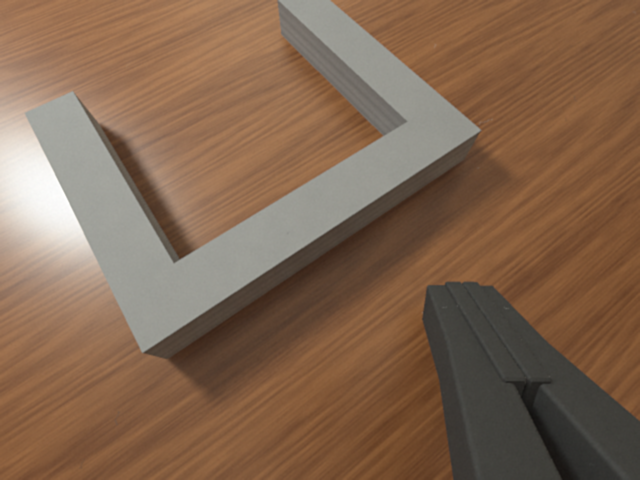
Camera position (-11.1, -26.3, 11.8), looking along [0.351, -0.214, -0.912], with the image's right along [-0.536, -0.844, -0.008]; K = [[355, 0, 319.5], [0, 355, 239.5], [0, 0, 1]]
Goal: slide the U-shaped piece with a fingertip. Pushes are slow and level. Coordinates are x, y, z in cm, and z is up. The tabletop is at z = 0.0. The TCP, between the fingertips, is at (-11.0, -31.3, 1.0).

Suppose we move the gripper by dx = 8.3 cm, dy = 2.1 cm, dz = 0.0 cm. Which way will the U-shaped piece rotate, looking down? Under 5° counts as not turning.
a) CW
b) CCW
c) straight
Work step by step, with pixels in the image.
The push goes from (457, 303) to (266, 149).
In the image, it goes mostly left.
The center of mass is at (271, 159).
The push's line passes through the center of mass.
Pushing left, through the center of mass, slides it with almost no turn.
Answer: c
